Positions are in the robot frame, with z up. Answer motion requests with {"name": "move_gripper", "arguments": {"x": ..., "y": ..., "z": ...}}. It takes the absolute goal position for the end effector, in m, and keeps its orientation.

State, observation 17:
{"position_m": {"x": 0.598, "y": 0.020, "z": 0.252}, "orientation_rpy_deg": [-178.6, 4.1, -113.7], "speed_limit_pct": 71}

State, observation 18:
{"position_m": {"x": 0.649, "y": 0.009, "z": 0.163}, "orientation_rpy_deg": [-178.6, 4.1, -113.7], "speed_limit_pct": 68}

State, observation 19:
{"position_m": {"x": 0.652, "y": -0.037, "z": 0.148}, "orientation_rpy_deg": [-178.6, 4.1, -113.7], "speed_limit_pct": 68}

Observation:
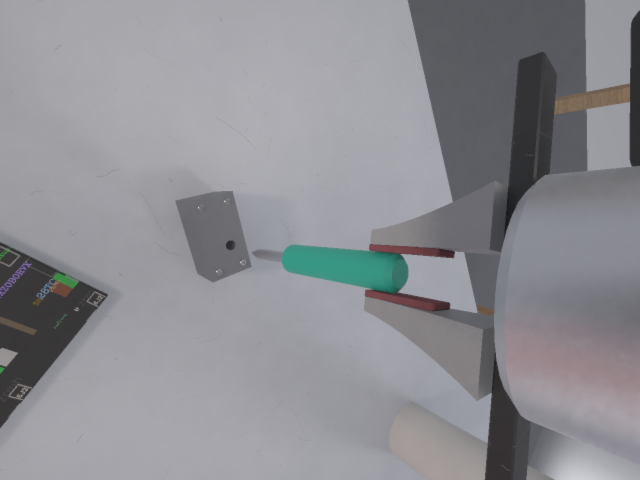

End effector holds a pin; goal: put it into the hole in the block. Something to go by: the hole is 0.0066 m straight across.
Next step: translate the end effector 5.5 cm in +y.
{"name": "move_gripper", "arguments": {"x": 0.652, "y": 0.018, "z": 0.148}}
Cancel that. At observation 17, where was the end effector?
{"x": 0.598, "y": 0.020, "z": 0.252}
